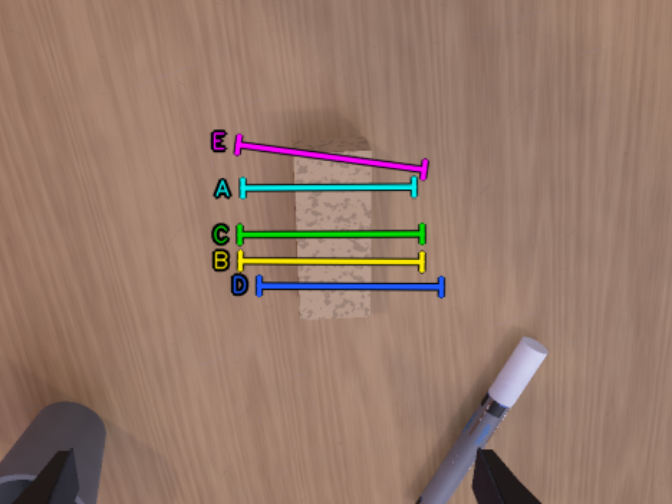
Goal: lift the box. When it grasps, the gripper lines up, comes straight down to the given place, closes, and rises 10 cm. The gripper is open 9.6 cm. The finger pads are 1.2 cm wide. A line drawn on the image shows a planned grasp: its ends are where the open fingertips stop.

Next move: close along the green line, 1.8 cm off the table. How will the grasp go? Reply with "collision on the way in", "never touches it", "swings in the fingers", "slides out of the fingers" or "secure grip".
secure grip
